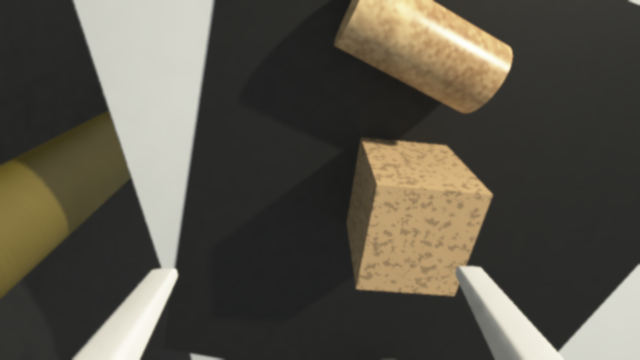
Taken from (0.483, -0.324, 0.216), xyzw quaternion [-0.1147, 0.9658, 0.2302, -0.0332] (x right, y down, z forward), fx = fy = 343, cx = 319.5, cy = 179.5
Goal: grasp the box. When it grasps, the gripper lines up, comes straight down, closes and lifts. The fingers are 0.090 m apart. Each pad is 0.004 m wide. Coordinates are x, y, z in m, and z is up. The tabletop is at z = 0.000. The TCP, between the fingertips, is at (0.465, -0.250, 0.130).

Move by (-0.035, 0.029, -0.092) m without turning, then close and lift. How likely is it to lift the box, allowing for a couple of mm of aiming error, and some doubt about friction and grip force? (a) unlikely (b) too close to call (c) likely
a

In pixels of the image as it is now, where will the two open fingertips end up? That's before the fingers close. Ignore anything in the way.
(287, 213) and (434, 212)

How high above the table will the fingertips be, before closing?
0.038 m

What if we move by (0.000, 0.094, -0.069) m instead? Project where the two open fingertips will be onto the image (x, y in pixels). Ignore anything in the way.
(208, 309) and (353, 307)

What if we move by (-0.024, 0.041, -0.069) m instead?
(260, 248) and (420, 247)

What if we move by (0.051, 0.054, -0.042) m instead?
(94, 278) and (281, 276)

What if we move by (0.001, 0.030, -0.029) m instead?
(195, 277) and (401, 275)
